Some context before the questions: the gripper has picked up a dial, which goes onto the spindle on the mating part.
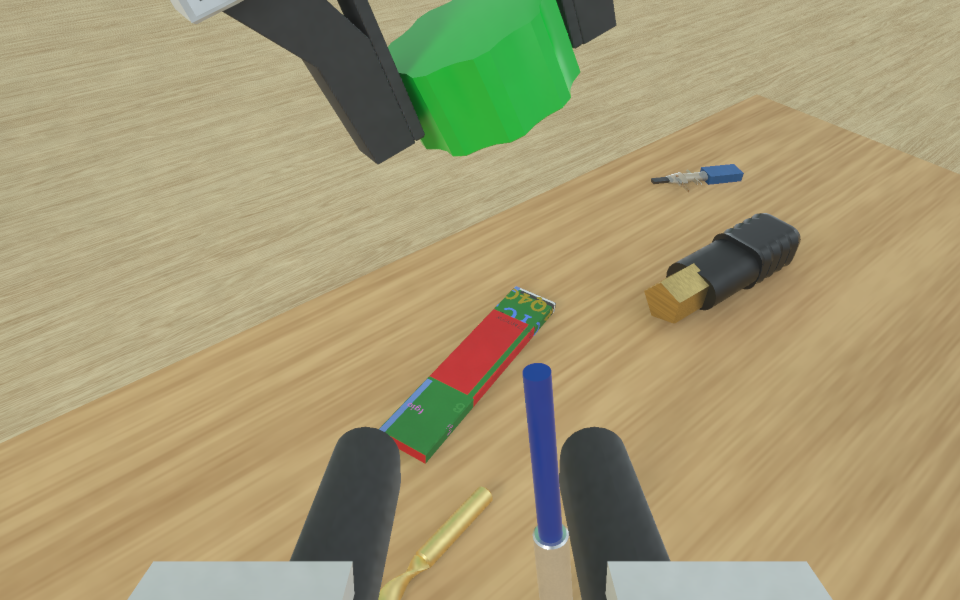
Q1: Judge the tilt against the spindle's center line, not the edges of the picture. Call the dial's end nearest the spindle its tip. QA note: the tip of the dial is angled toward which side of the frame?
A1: Right

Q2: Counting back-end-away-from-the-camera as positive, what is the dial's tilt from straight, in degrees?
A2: -9 degrees

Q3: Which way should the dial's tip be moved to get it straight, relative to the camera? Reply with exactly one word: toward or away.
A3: toward

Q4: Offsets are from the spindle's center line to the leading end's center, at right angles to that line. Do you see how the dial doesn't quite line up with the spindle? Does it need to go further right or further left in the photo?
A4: It needs to go further right.

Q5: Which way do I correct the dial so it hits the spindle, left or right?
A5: right

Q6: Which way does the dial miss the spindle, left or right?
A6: left
